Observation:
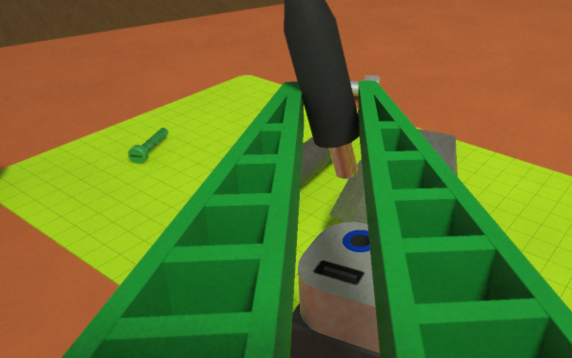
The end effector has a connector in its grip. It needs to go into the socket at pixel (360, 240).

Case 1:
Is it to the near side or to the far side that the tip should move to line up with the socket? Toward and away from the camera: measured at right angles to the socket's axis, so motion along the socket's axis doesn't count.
far side
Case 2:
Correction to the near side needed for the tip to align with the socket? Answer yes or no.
no
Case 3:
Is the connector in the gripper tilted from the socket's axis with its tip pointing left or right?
right
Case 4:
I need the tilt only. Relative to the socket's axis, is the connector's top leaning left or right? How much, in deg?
12° left
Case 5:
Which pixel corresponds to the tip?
[347, 174]
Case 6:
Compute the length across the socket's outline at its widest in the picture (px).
20
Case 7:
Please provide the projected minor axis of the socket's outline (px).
13
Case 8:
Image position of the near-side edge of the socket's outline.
[360, 247]
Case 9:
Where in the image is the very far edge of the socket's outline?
[360, 234]
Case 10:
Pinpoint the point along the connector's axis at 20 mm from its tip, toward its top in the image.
[329, 101]
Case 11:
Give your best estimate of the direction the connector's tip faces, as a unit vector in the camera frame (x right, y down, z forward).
[0.19, 0.89, 0.42]
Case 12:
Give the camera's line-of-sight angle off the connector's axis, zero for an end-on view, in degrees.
59
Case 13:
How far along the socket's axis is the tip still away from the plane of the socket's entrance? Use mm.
31.5 mm
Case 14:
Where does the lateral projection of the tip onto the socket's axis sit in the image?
[361, 144]
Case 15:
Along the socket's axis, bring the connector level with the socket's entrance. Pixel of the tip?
[347, 276]
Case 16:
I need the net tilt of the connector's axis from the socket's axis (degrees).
12
